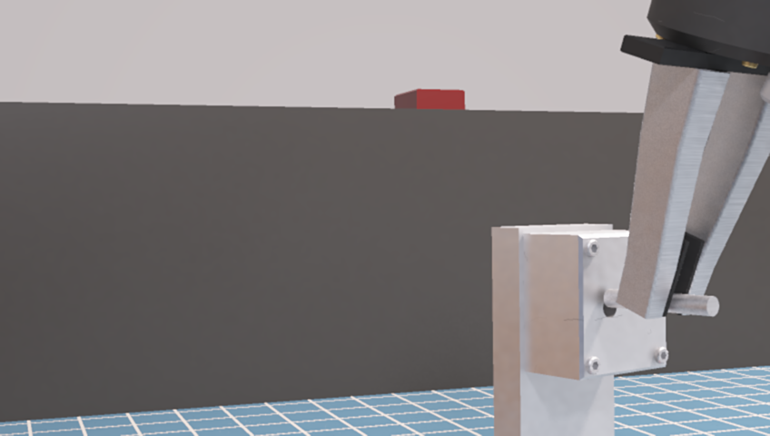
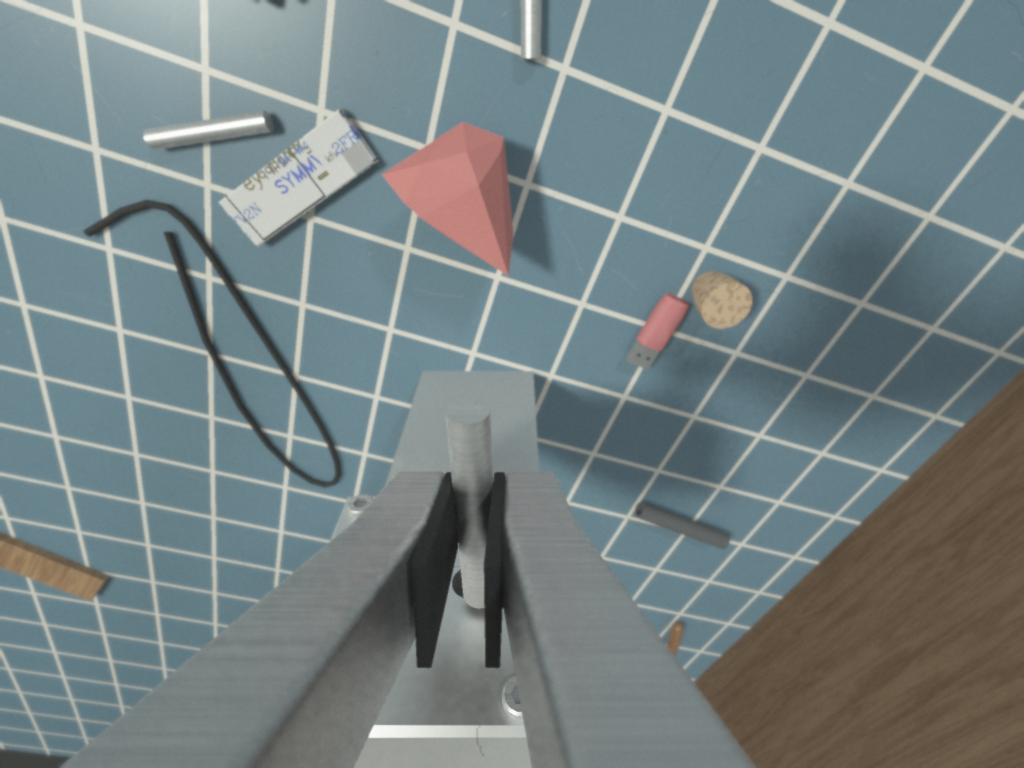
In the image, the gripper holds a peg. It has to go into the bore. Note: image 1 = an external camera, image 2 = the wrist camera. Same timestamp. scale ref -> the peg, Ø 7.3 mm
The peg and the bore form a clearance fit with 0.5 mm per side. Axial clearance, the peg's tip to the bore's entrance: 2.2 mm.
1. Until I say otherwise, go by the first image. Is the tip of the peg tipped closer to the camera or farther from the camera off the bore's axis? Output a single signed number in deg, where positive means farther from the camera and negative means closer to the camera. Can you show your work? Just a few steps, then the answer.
If it were straight, the peg would be seen about 49° from end-on
It's seen about 49° from end-on
Its rear end leans 49 - 49 = 0°
Final answer: 0

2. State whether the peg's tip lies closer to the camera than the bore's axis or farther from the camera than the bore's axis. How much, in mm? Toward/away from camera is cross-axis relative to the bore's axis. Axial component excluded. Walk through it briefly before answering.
The first image: tip at (609, 298), bore at (609, 307)
The second image: tip at (480, 592), bore at (470, 581)
Let g be the gap along the axis, d the offset away from the first image's camera, and s the offset downward in the first image
s ≈ -3.8 mm
In the first image it looks -0.4 mm out along the axis: 0.76 g + 0.65 d = -0.4
In the second image it looks 2.0 mm across the axis (right is positive): -0.96 d + 0.28 s = 2.0
Solving: g = 2.2 mm, d = -3.2 mm
Final answer: Closer, 3.2 mm

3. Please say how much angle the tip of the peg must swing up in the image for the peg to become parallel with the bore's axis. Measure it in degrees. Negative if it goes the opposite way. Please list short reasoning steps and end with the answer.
Tip at (609, 298)
30 mm back along its center line: (671, 302)
If it were straight, that would be at (671, 302)
The difference has a component of 0.0 px down in the image
At about 2.66 px/mm, that's 0.0 / 2.66 = 0.0 mm
Its rear end leans asin(0.0 / 30) = 0° that way
Final answer: 0

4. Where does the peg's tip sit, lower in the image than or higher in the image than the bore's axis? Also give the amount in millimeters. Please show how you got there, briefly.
Tip at (609, 298), bore at (609, 307)
Gap along the axis ≈ 2.2 mm
Pushed straight in, it lands at (605, 297)
Its miss has a component of 9.6 px up in the image
Scale that way ≈ 2.5 px/mm
Offset = 9.6 / 2.5 = 3.8 mm
Final answer: Higher, 3.8 mm
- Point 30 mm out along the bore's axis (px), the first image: (671, 313)
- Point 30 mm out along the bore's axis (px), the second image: (461, 485)
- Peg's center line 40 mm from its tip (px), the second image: (470, 450)
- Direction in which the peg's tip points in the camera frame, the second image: [0.00, 0.84, 0.54]
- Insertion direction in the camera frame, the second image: [0.00, 0.84, 0.54]
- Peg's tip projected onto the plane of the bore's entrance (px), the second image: (480, 598)

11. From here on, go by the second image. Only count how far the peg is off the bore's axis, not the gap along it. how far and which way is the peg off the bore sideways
2.0 mm right

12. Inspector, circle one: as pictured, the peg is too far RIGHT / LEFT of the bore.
Right
